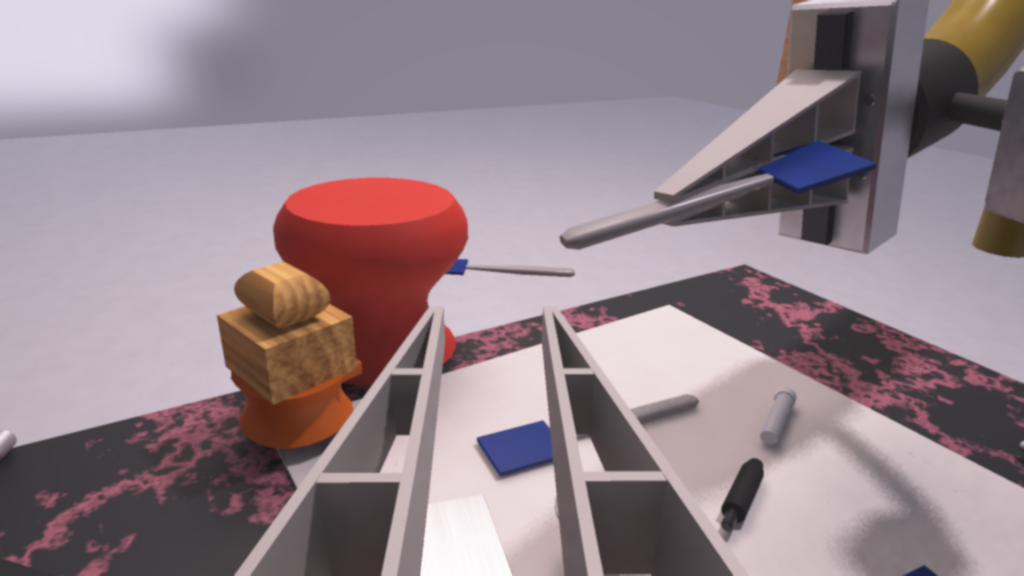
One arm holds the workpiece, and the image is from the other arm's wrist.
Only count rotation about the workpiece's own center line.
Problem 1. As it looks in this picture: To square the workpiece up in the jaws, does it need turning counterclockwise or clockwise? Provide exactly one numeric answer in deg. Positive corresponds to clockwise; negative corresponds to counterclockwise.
-8.2
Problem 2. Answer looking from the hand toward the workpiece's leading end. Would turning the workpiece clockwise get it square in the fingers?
yes
